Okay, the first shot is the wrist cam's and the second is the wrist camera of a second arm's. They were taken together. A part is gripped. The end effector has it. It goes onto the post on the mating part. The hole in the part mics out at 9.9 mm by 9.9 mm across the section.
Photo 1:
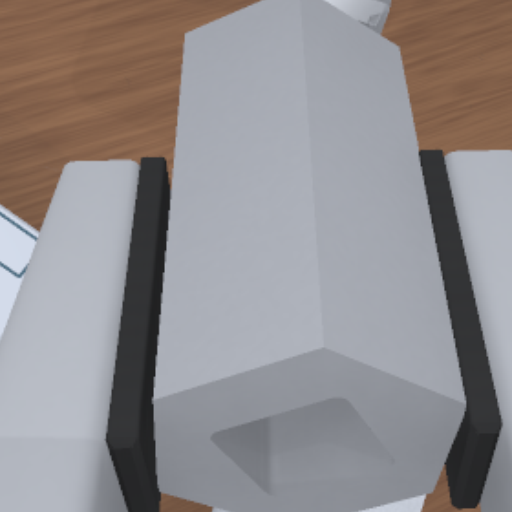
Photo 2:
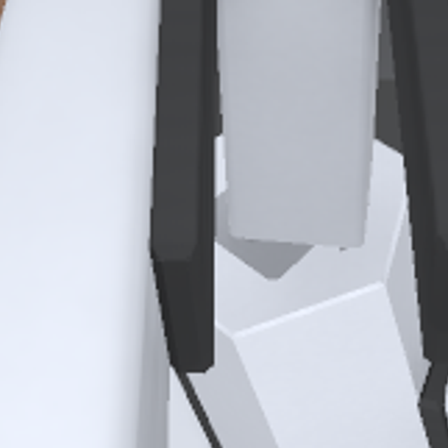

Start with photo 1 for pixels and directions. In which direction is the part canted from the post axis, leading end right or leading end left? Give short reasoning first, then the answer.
Leading end at (288, 88)
30 mm back along its center line: (299, 328)
If it were straight, that would be at (216, 313)
The difference has a component of 83.9 px right
At about 13.24 px/mm, that's 83.9 / 13.24 = 6.3 mm
Its rear end leans asin(6.3 / 30) = 12° that way, so its leading end points left
Final answer: Left
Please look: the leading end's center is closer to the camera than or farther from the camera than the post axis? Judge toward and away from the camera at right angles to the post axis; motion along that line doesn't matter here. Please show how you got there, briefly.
Photo 1: leading end at (288, 88), post at (329, 39)
Photo 2: leading end at (275, 210), post at (303, 204)
Let g be the gap along the axis, d the offset away from photo 1's camera, and s the offset to the right in photo 1
s ≈ -2.5 mm
In photo 1 it looks 5.6 mm out along the axis: 0.53 g + 0.85 d + 0.02 s = 5.6
In photo 2 it looks 0.4 mm out along the axis: 0.62 g - 0.78 d + 0.09 s = 0.4
Solving: g = 5.3 mm, d = 3.4 mm
Final answer: Farther
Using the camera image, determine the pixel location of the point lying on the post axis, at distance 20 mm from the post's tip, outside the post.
(294, 163)
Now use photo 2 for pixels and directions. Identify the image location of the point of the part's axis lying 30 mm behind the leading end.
(349, 418)
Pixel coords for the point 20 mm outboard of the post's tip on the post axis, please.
(303, 355)
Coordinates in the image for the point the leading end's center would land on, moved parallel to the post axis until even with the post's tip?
(274, 165)
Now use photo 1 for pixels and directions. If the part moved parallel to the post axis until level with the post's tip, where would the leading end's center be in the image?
(297, 59)
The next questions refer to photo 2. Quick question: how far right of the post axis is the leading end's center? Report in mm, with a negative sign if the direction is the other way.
-2.0
